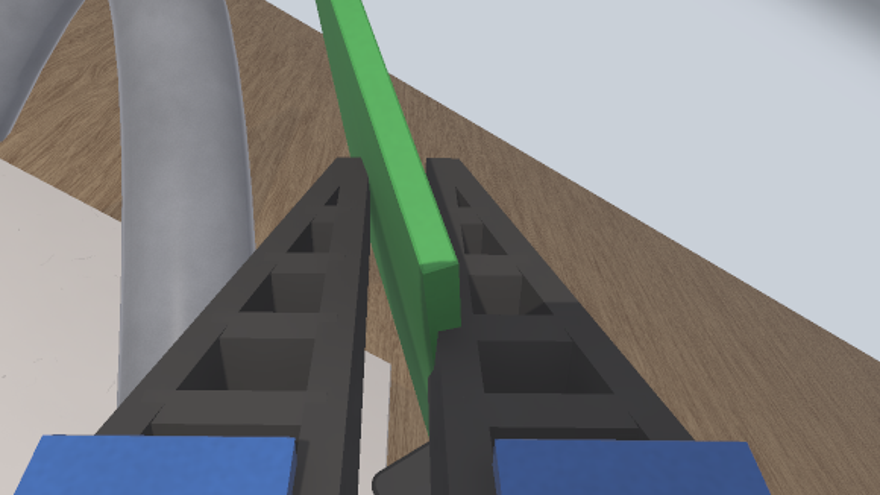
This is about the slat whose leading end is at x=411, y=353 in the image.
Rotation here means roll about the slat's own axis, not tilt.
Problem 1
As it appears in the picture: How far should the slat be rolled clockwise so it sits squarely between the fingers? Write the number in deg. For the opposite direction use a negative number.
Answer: 17
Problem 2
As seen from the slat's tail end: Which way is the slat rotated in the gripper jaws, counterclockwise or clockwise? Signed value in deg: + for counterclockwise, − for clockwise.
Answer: 17
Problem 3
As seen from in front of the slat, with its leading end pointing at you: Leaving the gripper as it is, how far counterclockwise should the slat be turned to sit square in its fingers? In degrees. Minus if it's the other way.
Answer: 17
